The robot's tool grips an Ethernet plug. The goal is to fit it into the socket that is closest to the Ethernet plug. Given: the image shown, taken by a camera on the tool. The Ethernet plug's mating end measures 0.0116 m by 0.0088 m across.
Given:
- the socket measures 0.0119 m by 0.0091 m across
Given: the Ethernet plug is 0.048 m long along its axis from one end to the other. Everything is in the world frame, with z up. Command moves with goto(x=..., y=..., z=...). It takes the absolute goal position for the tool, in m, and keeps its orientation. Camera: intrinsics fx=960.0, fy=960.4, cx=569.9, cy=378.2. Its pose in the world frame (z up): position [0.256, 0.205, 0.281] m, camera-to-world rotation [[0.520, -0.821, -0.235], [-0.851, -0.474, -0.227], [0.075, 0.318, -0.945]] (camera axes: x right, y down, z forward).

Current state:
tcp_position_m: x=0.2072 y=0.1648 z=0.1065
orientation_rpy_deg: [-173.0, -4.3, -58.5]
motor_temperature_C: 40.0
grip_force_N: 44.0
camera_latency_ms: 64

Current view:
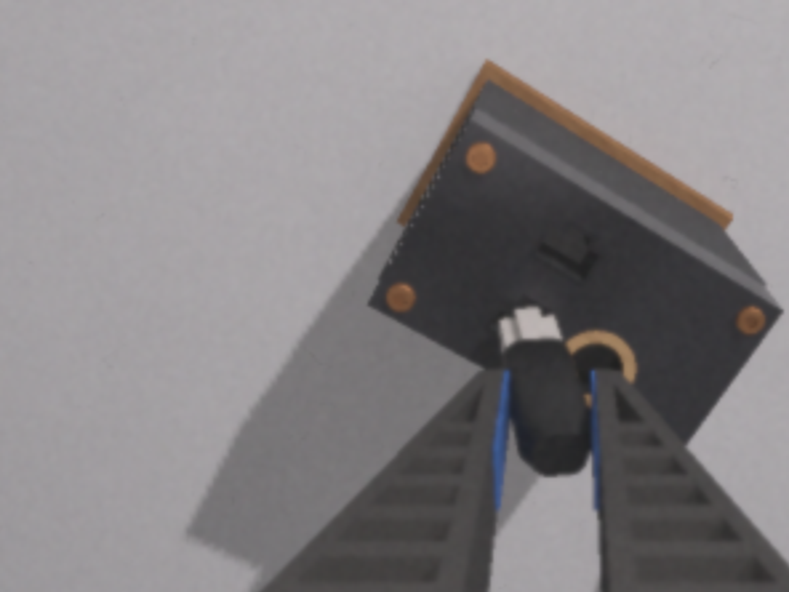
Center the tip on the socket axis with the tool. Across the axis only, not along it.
goto(x=0.2063, y=0.1656, z=0.1064)
